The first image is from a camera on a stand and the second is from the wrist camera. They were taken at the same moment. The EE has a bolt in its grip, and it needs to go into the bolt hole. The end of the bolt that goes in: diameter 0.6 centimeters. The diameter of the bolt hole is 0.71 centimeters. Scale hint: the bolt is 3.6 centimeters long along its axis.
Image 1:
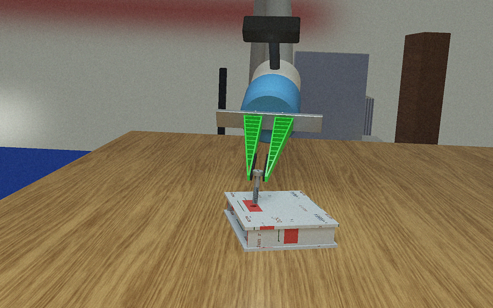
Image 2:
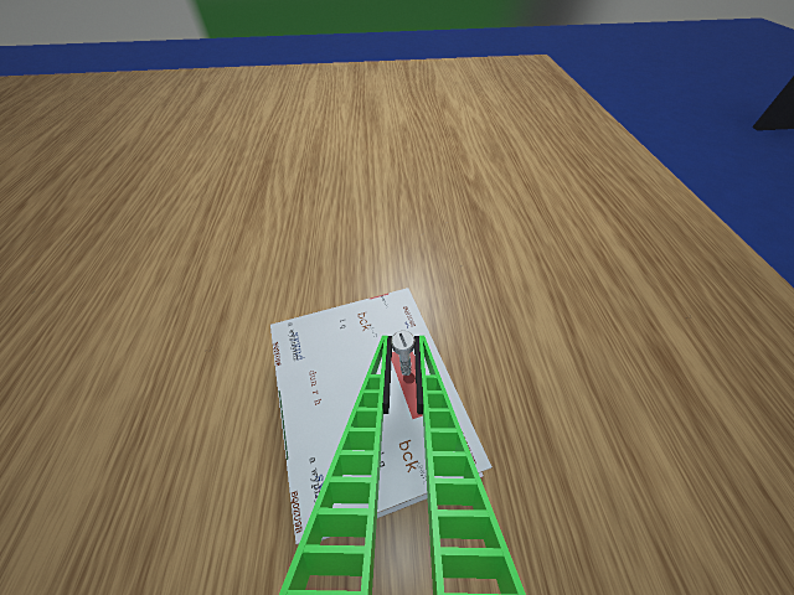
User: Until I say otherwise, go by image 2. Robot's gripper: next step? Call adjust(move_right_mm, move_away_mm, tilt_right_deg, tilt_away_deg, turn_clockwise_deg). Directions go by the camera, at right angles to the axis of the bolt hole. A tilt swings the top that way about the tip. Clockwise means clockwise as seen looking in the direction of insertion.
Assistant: adjust(1.7, -2.1, 3, 2, 0)
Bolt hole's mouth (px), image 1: (253, 206)
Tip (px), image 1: (254, 203)
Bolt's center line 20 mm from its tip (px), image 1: (256, 184)
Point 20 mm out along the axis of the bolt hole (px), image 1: (254, 188)
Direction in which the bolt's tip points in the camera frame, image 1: [-0.10, 0.98, 0.18]
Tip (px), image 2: (406, 371)
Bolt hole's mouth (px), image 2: (409, 378)
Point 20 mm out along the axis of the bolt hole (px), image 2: (409, 361)
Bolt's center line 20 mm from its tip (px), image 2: (404, 354)
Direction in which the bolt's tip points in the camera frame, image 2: [0.07, 0.60, 0.80]
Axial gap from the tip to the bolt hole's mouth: 4.2 mm
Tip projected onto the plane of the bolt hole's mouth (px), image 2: (406, 374)
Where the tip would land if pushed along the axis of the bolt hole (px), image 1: (254, 206)
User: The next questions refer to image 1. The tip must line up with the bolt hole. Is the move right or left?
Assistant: Left
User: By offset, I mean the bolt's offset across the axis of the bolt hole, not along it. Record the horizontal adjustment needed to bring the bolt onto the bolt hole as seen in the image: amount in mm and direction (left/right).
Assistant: 1.4 mm left
